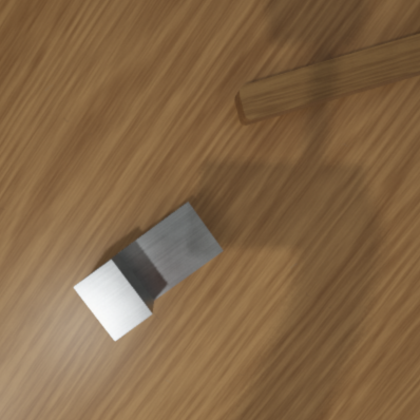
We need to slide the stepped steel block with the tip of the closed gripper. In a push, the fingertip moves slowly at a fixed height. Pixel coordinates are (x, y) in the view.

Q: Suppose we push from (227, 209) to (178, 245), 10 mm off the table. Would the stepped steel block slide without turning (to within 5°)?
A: Yes

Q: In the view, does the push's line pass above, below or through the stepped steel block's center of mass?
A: Through it
